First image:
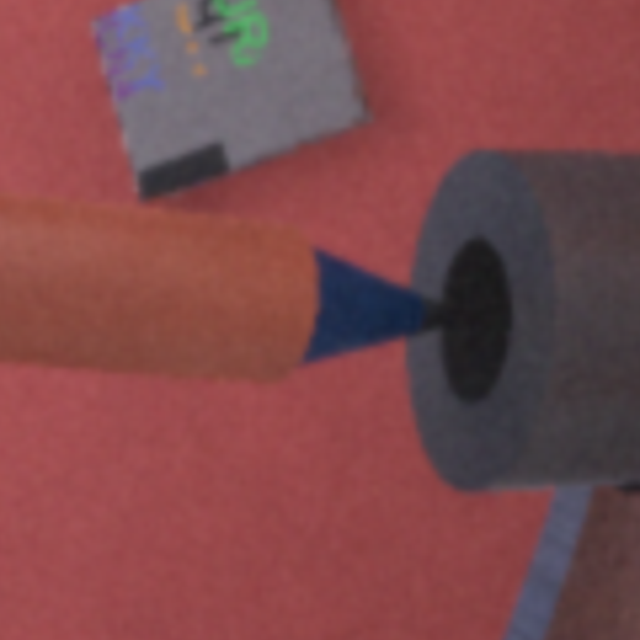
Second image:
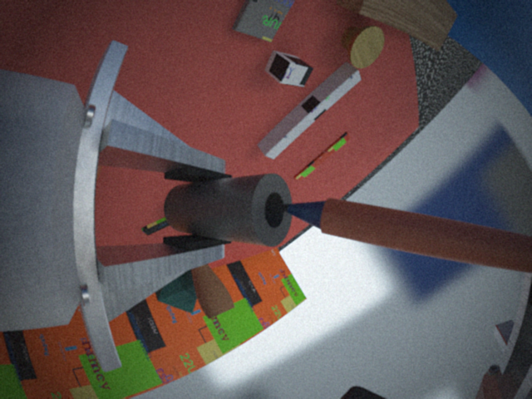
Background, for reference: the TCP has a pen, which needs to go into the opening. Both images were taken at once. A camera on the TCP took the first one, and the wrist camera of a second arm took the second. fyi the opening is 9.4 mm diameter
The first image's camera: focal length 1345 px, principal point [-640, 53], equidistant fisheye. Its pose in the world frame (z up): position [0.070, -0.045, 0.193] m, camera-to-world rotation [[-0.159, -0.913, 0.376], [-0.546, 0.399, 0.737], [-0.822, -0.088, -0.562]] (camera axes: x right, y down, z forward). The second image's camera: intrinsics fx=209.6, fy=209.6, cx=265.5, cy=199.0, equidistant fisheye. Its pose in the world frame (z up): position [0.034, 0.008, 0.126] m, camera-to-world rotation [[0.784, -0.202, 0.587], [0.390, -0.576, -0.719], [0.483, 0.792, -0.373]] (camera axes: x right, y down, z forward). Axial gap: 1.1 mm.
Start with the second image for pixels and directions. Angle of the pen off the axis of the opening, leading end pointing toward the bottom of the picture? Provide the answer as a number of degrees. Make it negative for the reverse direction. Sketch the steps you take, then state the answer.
Leading end at [278, 206]
50 mm back along its center line: [476, 244]
If it were straight, that would be at [487, 204]
The difference has a component of 41.6 px toward the bottom of the picture
At about 4.81 px/mm, that's 41.6 / 4.81 = 8.6 mm
Its tail end leans asin(8.6 / 50) = 10° that way, so its leading end points toward the top of the picture
Answer: -10
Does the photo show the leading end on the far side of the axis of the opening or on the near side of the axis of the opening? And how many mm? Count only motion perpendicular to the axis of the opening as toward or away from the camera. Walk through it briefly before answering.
The second image: leading end at [278, 206], opening at [275, 210]
The first image: leading end at [451, 317], opening at [473, 320]
Let g be the gap along the axis, d the offset away from the second image's camera, and s the offset downward in the second image
s ≈ -1.0 mm
In the second image it looks 1.0 mm out along the axis: 0.84 g + 0.55 d + 0.01 s = 1.0
In the first image it looks -0.2 mm across the axis (down is positive): -0.99 d + 0.11 s = -0.2
Solving: g = 1.1 mm, d = 0.1 mm
Answer: 0.1 mm to the far side
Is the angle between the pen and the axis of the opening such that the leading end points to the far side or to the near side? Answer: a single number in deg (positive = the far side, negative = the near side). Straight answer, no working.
-4
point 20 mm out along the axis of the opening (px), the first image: [162, 319]
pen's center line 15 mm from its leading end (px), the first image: [243, 300]
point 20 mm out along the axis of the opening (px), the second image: [351, 210]
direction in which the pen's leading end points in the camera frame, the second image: [-0.84, -0.16, 0.52]
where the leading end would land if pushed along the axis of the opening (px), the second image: [275, 206]
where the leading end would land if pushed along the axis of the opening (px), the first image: [466, 316]
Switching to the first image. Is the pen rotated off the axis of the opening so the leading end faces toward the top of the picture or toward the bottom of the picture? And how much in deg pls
3 degrees down
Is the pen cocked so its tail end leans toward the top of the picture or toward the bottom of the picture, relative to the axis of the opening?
up
